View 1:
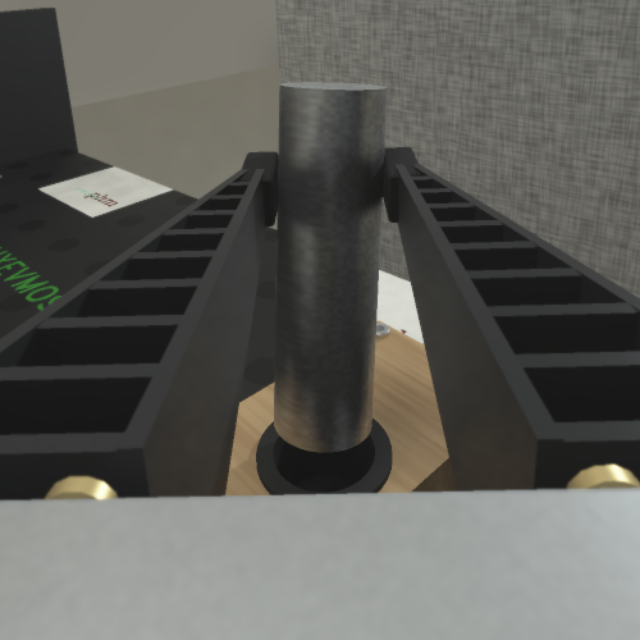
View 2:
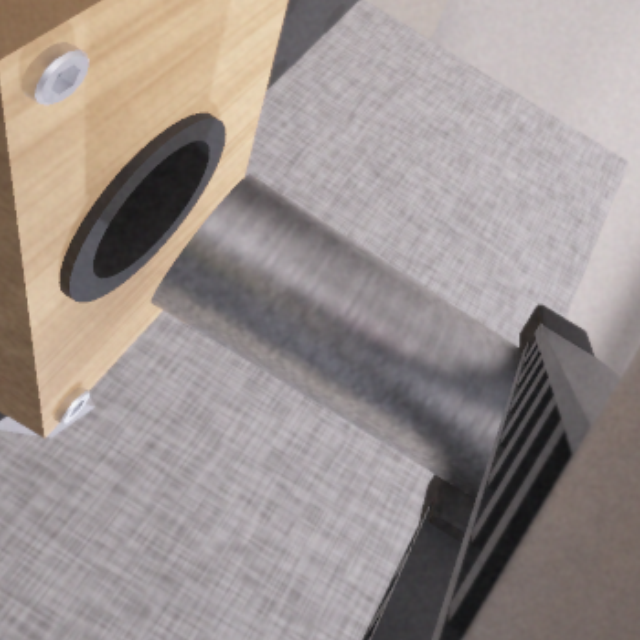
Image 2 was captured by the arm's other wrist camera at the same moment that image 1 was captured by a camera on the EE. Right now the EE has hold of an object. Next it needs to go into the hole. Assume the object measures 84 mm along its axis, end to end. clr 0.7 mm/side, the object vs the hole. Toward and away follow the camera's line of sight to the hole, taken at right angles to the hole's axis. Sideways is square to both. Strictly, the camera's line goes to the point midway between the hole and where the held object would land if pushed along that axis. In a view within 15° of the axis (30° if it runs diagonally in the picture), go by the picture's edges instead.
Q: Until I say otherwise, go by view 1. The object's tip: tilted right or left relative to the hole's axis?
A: left
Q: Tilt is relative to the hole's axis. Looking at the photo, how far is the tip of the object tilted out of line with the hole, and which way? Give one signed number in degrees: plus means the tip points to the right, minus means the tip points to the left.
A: -3.8°
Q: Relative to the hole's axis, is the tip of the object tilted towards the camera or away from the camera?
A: towards
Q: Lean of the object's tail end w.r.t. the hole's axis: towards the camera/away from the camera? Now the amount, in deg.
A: 7.8 degrees away
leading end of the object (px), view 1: (322, 420)
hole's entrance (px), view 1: (323, 450)
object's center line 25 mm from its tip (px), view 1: (325, 326)
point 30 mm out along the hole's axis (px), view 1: (319, 349)
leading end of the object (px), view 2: (203, 236)
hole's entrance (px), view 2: (155, 207)
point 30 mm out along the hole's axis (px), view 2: (312, 303)
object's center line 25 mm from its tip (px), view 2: (332, 316)
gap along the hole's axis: 9.0 mm
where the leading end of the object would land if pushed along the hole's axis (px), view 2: (156, 207)
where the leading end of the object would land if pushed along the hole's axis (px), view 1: (323, 449)
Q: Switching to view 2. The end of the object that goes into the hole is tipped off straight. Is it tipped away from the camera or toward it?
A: toward
